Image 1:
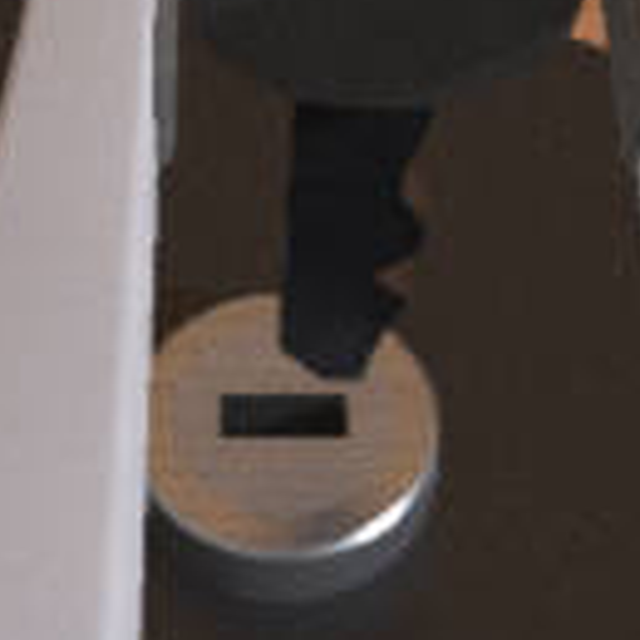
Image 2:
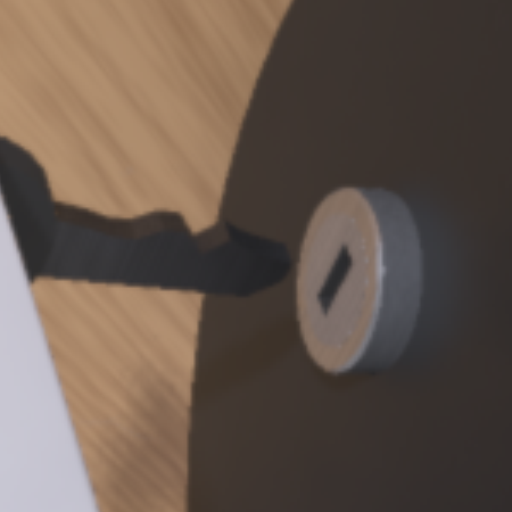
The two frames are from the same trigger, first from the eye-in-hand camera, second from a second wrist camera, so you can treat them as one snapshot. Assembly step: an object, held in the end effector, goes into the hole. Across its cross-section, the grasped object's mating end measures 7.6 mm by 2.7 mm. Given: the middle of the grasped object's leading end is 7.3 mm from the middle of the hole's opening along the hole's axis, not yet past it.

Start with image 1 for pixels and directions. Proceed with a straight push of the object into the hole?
Not yet. Swing the object's rear end 2° left, pivoting on its tip. Shift the object 3.3 mm left and 1.2 mm farther from the camera. Then slide it straight in.
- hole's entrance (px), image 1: (283, 415)
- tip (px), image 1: (340, 361)
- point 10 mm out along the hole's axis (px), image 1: (284, 313)
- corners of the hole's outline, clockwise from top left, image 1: (218, 394), (347, 394), (349, 437), (218, 437)
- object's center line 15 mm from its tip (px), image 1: (357, 194)
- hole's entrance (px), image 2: (335, 279)
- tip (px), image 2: (284, 262)
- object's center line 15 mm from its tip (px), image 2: (141, 247)
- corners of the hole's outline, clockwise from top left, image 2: (344, 241), (353, 262), (325, 317), (317, 296)
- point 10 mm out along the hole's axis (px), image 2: (245, 274)
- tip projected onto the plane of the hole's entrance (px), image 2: (350, 266)
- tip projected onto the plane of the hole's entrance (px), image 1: (337, 435)
